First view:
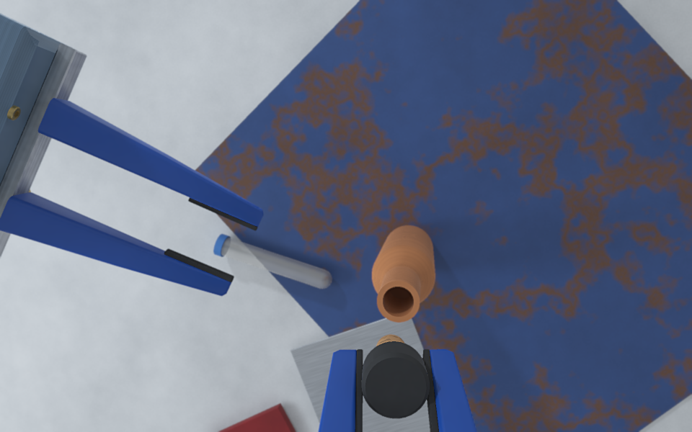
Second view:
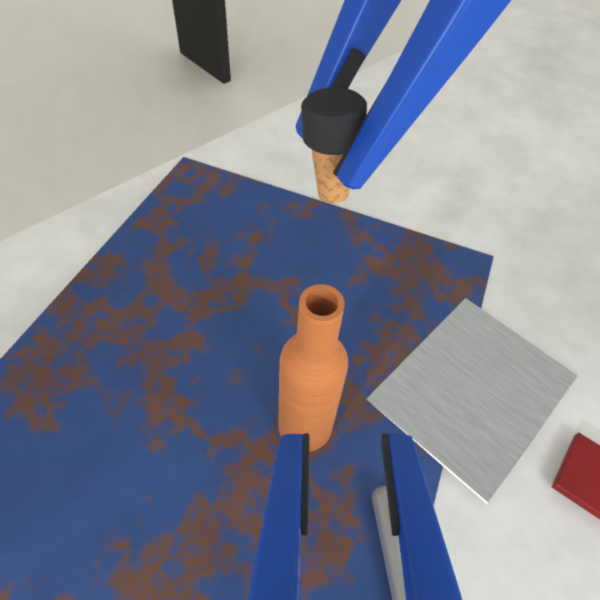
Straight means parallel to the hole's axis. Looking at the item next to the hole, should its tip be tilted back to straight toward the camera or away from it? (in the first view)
Its tip should be tilted back toward the camera.

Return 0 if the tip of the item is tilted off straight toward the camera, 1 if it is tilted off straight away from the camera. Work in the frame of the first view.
1

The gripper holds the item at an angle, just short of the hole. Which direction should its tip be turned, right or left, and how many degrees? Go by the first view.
Right, 6 degrees

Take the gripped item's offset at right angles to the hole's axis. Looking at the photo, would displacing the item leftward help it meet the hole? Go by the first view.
Yes

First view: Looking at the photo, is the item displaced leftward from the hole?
No

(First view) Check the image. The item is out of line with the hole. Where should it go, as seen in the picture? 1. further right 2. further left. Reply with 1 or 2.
2

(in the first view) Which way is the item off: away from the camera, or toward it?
toward

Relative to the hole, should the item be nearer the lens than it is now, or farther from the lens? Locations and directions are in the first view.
Farther
